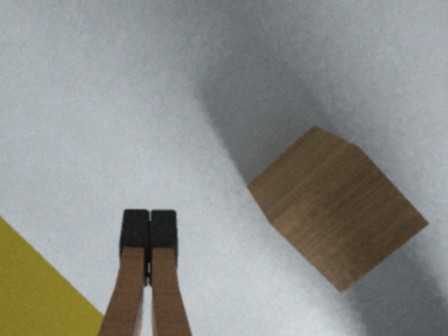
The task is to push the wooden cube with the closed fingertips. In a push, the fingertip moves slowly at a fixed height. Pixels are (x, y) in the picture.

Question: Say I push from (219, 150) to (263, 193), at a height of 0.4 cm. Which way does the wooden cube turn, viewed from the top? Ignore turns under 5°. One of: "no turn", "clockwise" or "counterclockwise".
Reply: counterclockwise
